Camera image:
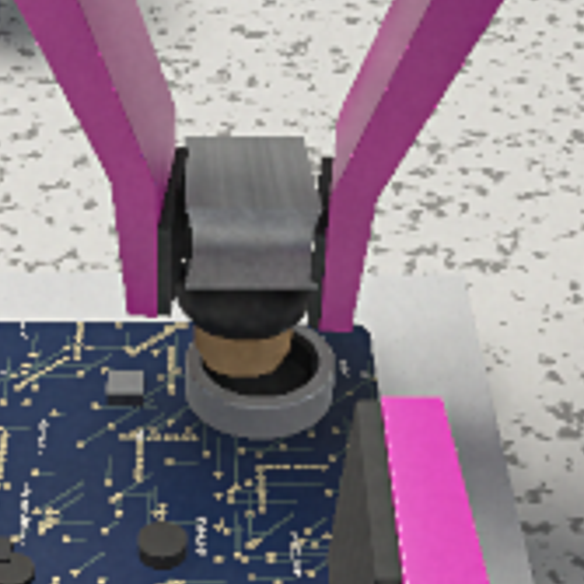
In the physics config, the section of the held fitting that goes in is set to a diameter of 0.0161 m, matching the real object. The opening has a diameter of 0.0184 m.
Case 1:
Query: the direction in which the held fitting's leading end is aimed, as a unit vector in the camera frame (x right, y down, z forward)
[-0.01, 0.88, 0.47]
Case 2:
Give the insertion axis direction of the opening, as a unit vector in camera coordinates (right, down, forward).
[0.01, 0.75, 0.66]
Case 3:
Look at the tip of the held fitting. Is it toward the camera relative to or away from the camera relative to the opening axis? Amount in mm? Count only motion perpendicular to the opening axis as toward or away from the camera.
Toward, 3.3 mm
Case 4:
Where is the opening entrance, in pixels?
(260, 358)
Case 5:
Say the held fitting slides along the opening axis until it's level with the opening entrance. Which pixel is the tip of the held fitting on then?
(241, 370)
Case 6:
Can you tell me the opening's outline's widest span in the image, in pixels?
108 px
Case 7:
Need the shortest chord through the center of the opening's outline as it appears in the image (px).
67 px
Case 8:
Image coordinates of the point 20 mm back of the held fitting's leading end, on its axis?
(245, 248)
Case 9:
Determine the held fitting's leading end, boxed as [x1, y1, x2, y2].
[205, 344, 278, 376]
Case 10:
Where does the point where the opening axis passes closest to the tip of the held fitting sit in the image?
(260, 348)
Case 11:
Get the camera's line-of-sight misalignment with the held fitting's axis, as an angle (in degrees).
64.4°
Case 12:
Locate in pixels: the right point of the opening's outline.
(314, 360)
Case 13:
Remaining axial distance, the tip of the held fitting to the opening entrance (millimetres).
2.2 mm
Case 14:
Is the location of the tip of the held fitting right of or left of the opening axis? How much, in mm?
Left, 3.1 mm
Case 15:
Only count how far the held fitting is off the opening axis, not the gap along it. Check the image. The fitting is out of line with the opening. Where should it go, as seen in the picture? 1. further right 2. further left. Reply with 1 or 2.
1
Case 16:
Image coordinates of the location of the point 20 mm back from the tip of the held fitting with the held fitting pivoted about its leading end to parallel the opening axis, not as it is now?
(245, 262)
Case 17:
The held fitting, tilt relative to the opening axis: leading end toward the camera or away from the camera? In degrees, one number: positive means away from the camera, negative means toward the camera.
-13.4
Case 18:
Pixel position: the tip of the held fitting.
(241, 360)
